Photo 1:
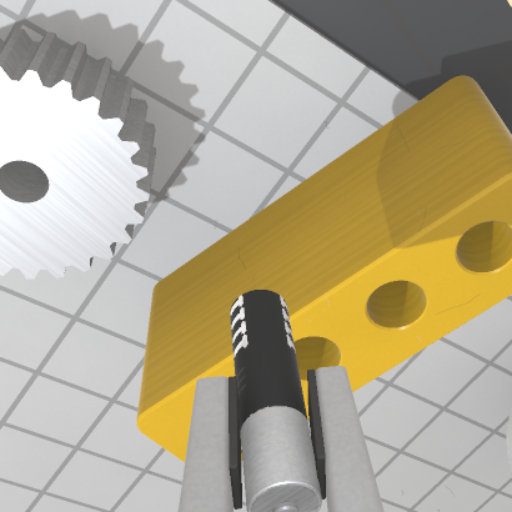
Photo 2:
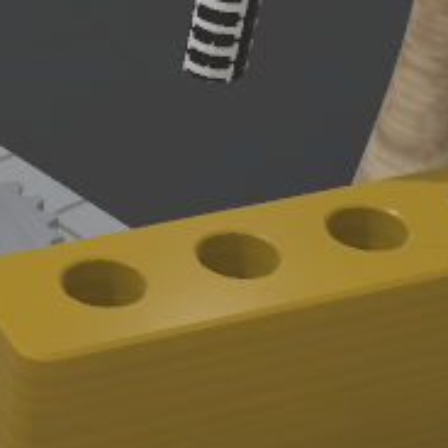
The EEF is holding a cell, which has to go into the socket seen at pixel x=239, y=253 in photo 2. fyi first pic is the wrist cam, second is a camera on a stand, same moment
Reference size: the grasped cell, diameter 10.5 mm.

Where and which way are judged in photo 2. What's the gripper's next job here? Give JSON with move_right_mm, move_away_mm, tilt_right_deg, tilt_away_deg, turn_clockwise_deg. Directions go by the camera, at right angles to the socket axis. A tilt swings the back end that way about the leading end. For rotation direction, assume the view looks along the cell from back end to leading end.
{"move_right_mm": 8.6, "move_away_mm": -28.4, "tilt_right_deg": -3, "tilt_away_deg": 0, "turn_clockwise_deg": 0}
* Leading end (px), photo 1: [258, 310]
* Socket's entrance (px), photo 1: [311, 360]
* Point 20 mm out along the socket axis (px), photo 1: [320, 428]
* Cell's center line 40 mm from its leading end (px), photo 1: [282, 485]
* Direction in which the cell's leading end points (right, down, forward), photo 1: [-0.21, -0.55, 0.80]
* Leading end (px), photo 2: [212, 67]
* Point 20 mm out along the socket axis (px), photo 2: [259, 136]
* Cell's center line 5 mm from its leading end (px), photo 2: [218, 38]
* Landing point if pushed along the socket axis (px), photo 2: [200, 154]
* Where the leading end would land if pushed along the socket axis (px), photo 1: [256, 261]
